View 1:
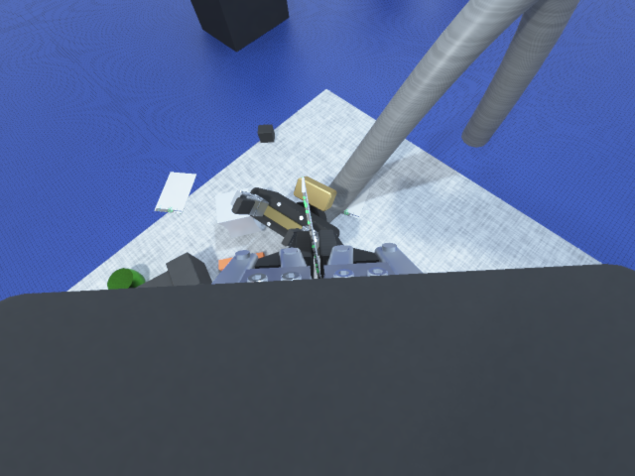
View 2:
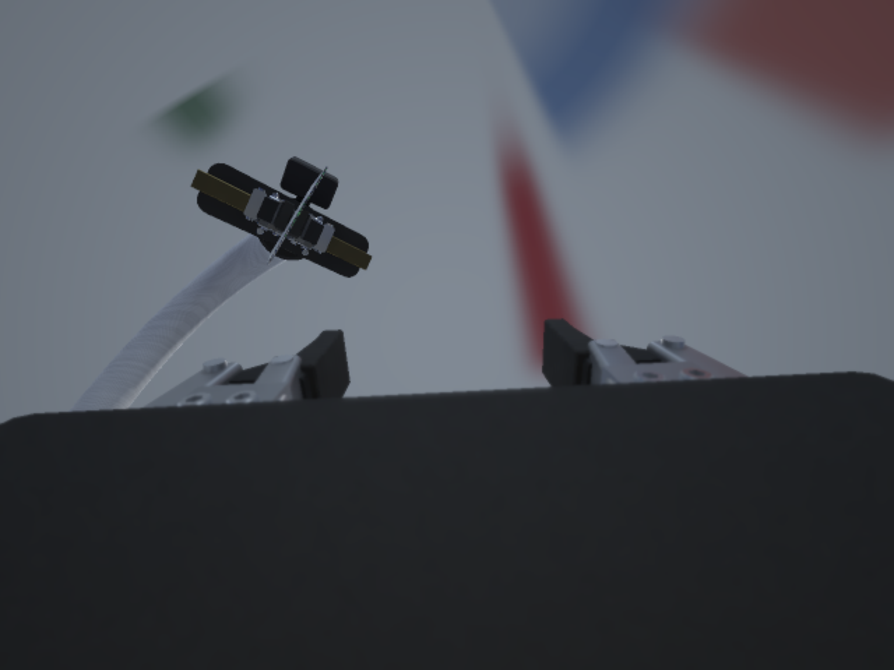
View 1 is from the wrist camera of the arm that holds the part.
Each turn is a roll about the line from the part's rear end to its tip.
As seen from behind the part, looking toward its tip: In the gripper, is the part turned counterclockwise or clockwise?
counterclockwise

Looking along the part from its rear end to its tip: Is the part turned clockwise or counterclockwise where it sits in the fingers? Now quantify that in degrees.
counterclockwise, 7 deg

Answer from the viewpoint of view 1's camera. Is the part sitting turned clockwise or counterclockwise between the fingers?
counterclockwise
